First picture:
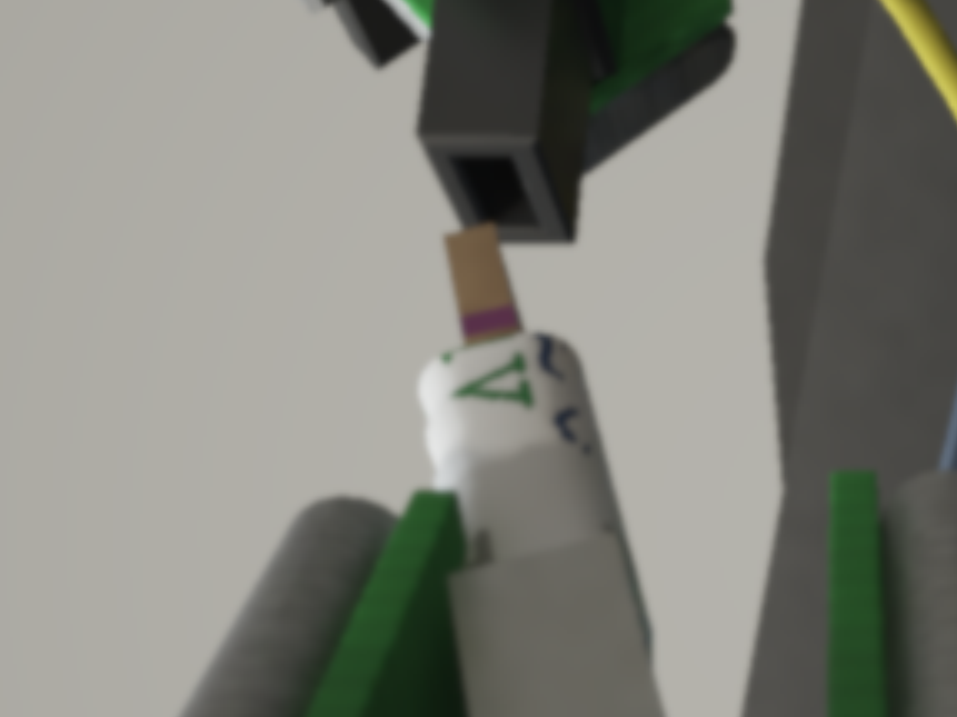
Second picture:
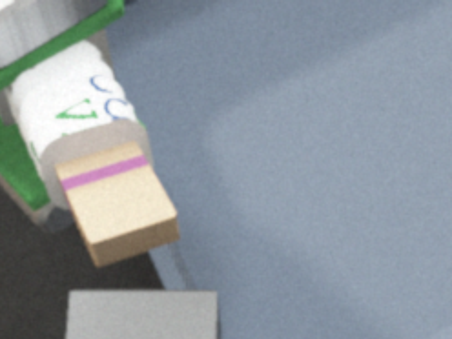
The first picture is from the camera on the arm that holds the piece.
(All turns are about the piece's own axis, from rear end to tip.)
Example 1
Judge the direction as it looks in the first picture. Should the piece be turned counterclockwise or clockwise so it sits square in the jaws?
Clockwise

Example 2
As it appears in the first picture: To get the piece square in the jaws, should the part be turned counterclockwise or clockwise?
Clockwise

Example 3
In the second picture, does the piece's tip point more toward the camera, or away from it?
Toward

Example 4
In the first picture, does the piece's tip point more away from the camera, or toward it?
Away
